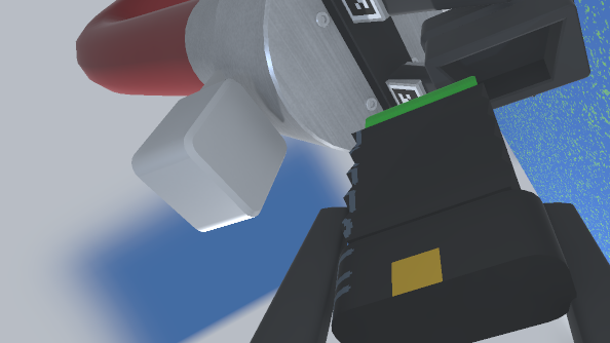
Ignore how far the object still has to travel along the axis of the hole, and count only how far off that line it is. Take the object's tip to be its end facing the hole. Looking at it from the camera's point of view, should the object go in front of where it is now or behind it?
front
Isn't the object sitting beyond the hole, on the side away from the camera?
Yes
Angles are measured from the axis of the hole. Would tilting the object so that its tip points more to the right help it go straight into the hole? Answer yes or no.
yes
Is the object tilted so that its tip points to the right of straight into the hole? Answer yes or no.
no
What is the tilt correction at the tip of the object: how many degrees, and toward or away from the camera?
2° toward the camera
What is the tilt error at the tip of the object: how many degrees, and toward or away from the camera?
2° away from the camera
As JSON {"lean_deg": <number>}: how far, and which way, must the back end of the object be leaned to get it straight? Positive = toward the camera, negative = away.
{"lean_deg": -2}
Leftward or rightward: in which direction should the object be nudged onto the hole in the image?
Rightward
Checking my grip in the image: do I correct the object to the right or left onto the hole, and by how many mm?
Right, 20 mm
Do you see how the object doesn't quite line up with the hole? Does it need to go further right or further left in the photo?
It needs to go further right.
